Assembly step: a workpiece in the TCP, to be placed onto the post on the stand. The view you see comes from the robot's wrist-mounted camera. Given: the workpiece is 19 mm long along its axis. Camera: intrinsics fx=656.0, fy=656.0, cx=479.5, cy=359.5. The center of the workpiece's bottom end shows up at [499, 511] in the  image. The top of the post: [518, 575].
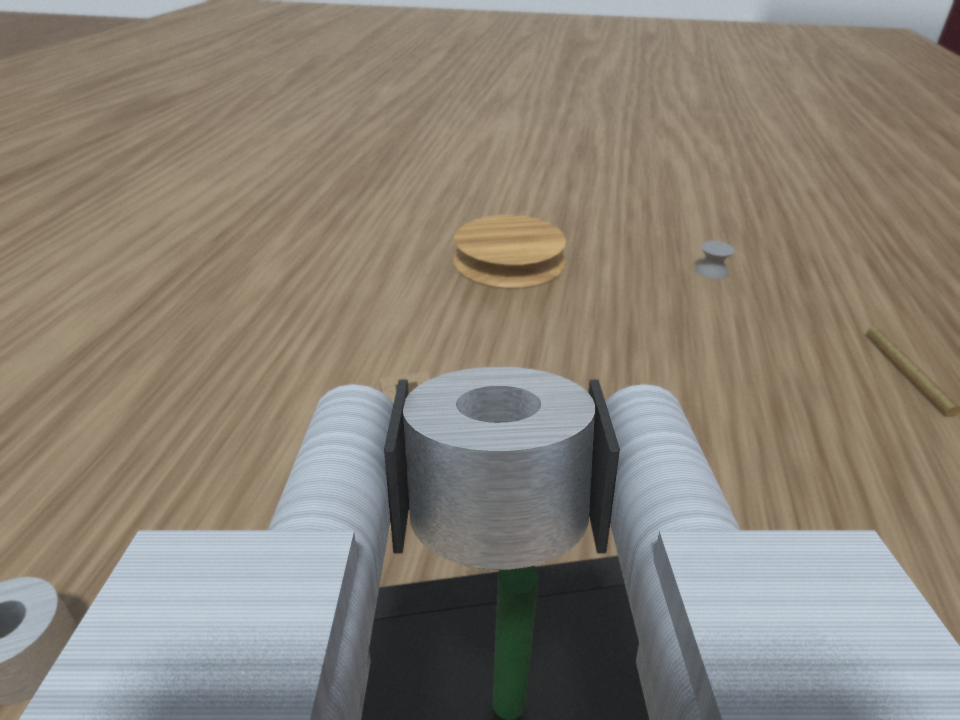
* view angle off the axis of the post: 35.6 deg
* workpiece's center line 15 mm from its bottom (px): [498, 427]
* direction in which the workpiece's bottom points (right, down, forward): [0.02, 0.93, 0.37]
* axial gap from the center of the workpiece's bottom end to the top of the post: 19.8 mm
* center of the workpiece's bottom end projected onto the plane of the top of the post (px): [495, 586]
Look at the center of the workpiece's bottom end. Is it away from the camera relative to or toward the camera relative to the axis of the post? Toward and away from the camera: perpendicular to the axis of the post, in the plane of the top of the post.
toward
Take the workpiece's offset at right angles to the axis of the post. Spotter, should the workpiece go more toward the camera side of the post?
No
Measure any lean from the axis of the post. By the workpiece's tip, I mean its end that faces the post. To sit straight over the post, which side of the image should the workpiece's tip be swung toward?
Left
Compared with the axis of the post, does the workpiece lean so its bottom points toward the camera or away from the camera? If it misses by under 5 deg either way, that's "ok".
toward
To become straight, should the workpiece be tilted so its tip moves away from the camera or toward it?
It should be tilted so its tip moves away from the camera.
